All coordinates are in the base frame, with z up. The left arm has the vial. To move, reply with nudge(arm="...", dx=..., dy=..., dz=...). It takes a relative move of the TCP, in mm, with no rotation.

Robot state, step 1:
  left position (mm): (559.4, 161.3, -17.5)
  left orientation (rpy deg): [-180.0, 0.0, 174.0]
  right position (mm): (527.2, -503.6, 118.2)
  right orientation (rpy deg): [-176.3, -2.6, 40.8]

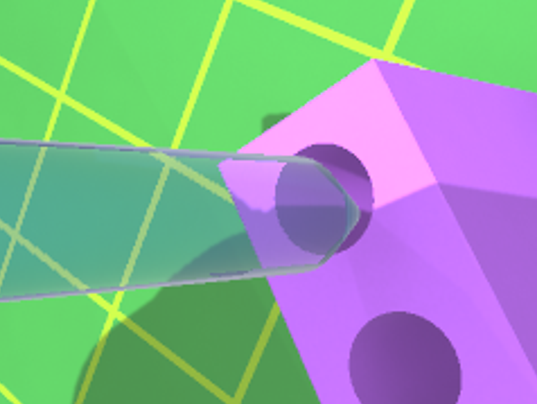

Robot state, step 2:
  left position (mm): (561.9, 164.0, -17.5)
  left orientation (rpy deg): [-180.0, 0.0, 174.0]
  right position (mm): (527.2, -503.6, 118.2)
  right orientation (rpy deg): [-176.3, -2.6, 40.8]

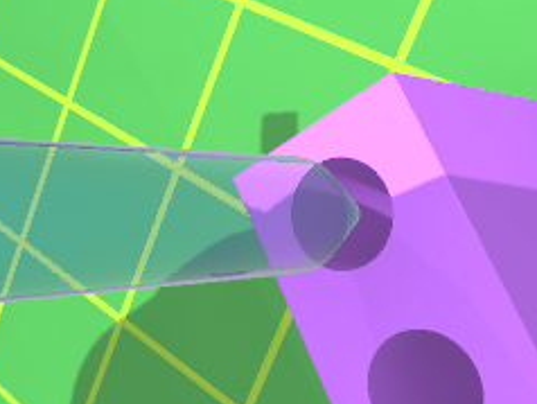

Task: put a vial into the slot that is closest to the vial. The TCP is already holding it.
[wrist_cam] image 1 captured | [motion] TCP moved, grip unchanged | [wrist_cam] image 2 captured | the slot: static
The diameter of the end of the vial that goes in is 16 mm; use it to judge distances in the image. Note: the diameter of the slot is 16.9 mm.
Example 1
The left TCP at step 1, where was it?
(559.4, 161.3, -17.5)
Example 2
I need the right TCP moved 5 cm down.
nudge(arm="right", dx=0.0, dy=0.0, dz=-50.0)
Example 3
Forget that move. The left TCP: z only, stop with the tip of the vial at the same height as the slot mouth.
nudge(arm="left", dx=0.0, dy=0.0, dz=-0.1)
